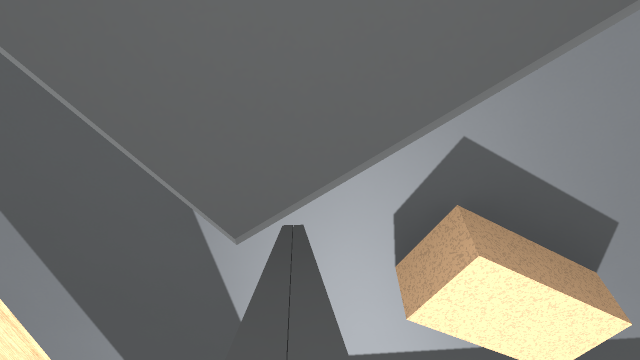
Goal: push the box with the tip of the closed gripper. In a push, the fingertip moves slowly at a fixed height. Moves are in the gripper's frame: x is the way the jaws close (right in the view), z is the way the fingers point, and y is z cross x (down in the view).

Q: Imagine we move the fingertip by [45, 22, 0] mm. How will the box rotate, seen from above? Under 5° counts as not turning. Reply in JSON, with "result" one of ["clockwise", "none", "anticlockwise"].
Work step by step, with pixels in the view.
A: The push goes from [294, 239] to [448, 287].
In the view, it goes mostly right.
The center of mass is at [508, 294]. Projected to the push's height, it's at [514, 308].
The push's line passes through the center of mass.
Pushing right, through the center of mass, slides it with almost no turn.
Answer: {"result": "none"}
